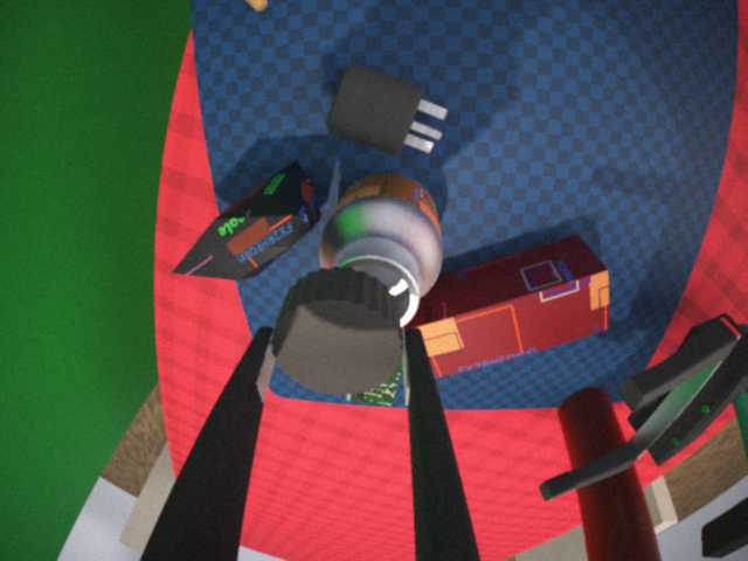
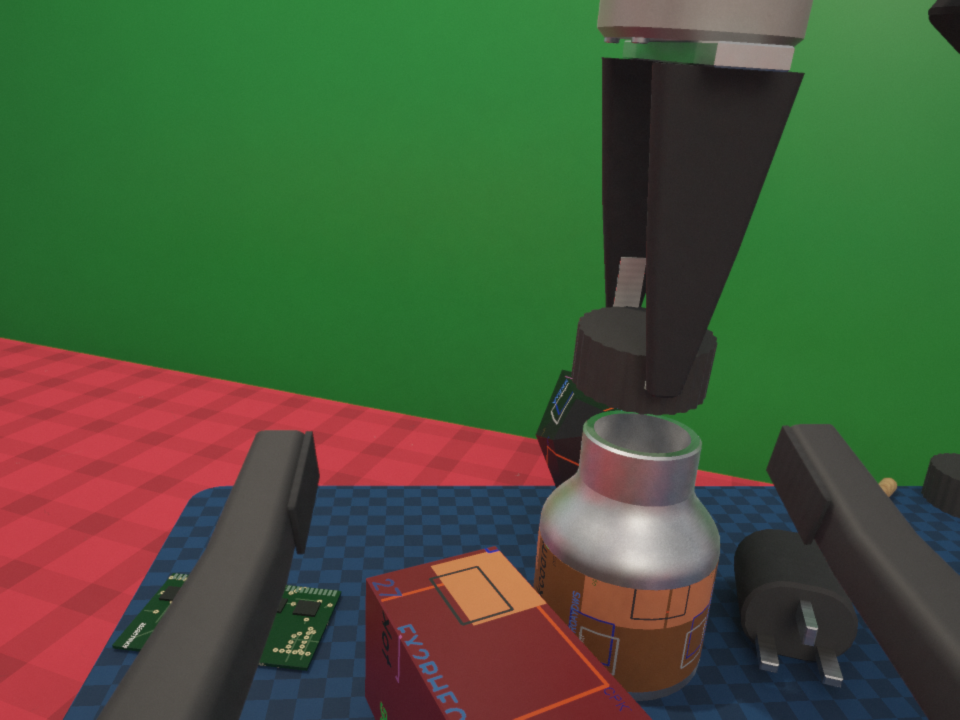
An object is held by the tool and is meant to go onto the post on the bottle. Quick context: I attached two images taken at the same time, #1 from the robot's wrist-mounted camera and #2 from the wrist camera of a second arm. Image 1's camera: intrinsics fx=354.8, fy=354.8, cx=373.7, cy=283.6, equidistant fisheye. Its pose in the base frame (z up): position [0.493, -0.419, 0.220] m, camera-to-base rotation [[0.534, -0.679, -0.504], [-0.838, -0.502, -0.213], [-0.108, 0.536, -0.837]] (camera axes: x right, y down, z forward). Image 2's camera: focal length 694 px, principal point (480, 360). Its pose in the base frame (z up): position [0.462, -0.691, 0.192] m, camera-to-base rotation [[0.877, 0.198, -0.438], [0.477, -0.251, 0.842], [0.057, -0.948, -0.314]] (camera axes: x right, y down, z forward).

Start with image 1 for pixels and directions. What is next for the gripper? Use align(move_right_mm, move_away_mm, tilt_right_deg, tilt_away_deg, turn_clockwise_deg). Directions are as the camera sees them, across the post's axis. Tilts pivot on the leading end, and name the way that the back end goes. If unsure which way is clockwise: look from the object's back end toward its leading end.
align(10.9, -2.9, -6, 1, 0)
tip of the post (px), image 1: (371, 298)
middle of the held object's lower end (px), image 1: (340, 317)
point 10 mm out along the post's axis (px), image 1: (368, 312)
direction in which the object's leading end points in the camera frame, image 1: [0.00, -0.54, 0.84]
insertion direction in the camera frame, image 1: [0.11, -0.54, 0.84]
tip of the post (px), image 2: (641, 432)
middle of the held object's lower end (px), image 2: (637, 383)
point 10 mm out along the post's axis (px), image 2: (645, 406)
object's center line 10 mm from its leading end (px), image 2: (641, 358)
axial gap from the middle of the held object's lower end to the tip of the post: 14.9 mm
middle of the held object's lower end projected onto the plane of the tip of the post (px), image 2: (632, 419)
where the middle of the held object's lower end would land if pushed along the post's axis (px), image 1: (346, 297)
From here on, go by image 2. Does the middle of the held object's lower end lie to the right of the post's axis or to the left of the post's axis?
left
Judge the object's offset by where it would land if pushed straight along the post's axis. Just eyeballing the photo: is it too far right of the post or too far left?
It's too far left.
